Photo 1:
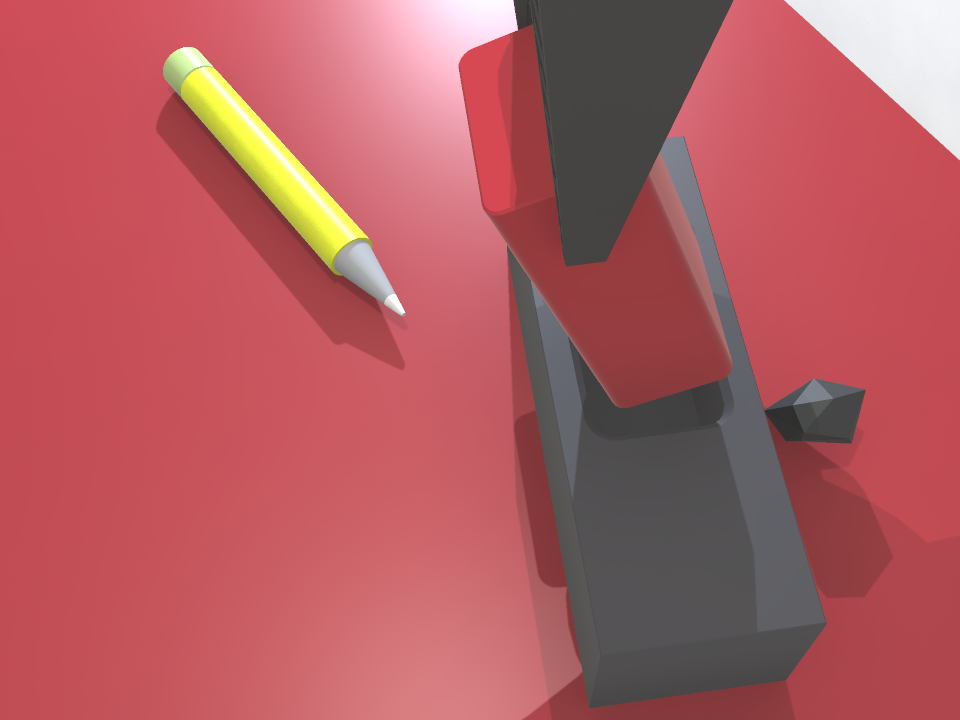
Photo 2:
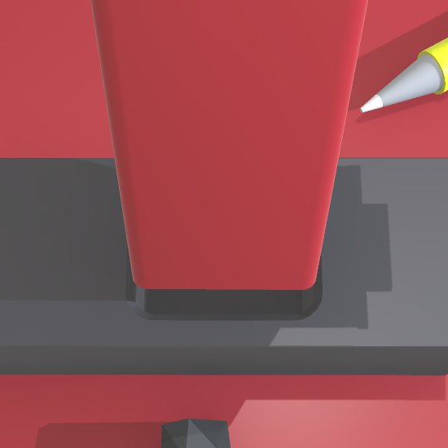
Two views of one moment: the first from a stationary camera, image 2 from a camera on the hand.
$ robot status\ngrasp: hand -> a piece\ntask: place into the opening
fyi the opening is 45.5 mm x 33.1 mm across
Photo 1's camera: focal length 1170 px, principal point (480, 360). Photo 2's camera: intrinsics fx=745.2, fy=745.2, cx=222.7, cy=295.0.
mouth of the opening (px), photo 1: (644, 347)
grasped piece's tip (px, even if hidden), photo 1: (655, 320)
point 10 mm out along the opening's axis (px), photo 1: (648, 326)
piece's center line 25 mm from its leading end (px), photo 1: (628, 268)
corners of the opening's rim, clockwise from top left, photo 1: (564, 282), (688, 266), (730, 418), (596, 436)
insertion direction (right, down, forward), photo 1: [0.03, 0.51, 0.86]
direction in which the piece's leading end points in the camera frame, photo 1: [0.37, 0.45, 0.81]
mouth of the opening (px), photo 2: (224, 249)
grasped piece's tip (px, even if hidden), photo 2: (224, 240)
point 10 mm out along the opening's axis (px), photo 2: (223, 236)
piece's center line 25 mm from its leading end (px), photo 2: (225, 165)
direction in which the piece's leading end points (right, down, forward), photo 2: [-0.01, 0.57, 0.82]
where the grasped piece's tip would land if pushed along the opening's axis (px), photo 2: (224, 255)
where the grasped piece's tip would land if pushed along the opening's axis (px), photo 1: (650, 346)
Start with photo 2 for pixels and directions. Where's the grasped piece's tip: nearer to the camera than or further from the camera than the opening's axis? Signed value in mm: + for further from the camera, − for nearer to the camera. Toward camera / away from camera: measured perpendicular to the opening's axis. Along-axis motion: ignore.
-1.7
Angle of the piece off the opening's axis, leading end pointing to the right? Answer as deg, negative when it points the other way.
-1.4
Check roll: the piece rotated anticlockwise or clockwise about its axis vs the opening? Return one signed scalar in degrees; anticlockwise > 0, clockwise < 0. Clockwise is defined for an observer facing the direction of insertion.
0.1
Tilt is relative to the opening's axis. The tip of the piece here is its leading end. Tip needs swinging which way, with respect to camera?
Away from the camera.
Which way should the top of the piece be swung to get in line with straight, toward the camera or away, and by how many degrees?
Toward the camera, 20.3°
